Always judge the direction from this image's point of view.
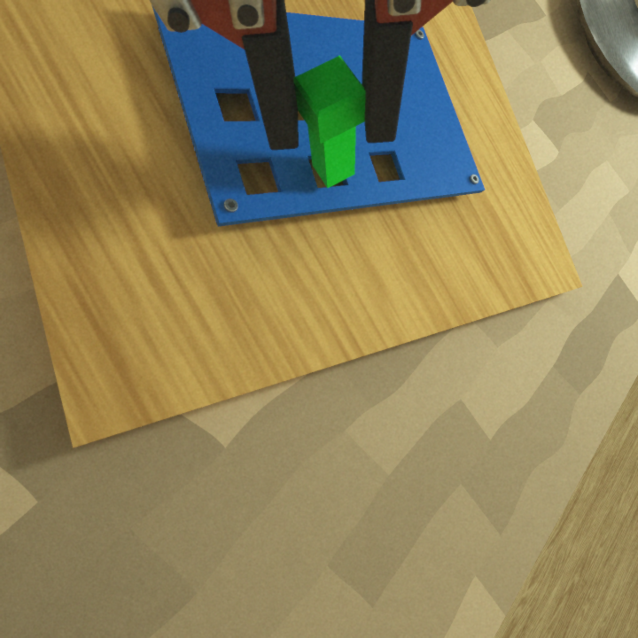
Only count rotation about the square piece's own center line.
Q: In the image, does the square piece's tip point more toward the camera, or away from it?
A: away

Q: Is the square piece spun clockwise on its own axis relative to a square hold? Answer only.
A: no

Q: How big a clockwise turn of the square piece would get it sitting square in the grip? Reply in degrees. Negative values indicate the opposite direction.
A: 27
